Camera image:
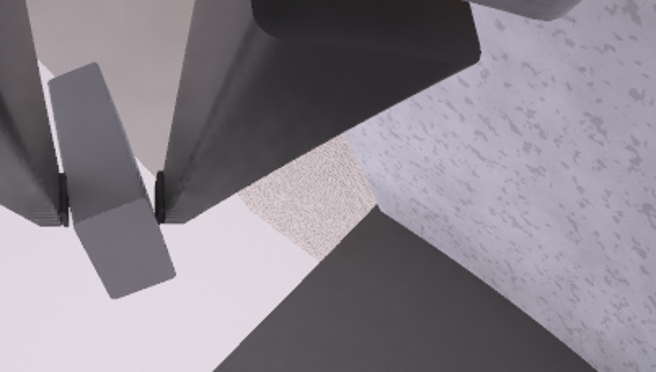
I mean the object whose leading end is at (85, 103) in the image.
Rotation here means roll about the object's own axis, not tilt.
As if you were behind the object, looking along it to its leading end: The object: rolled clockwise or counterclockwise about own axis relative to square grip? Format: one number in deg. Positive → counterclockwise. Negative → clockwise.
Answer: 19
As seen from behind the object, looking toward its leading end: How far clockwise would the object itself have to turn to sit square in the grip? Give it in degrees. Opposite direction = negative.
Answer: 19
